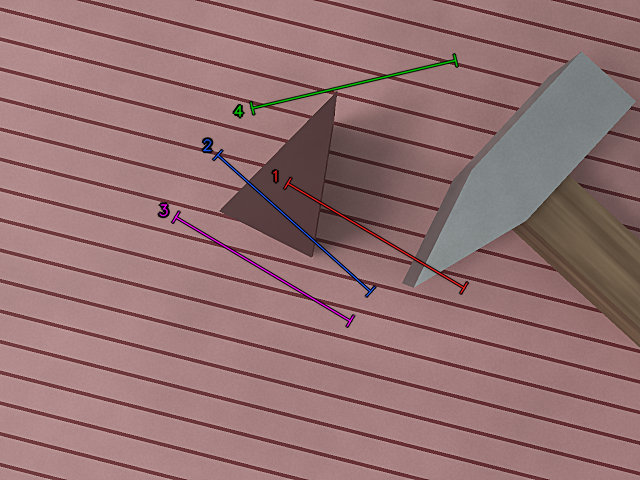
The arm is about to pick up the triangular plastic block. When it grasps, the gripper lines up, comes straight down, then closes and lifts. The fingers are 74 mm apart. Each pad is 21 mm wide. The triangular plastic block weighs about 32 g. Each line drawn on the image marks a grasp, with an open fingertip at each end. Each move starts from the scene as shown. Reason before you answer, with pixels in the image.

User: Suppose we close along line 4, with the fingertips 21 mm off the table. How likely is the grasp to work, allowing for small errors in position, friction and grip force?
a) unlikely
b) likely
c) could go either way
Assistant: Open fingertips: (252, 108) and (455, 60)
Way in: clear.
The fingers overlap it by 22 mm from their tips.
They only catch its edge, so the first finger pushes it aside.
Answer: a

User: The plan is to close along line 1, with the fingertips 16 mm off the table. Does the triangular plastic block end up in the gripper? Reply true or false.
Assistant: Open fingertips: (287, 183) and (464, 287)
Way in: a finger hits the triangular plastic block at (245, 189).
Answer: false
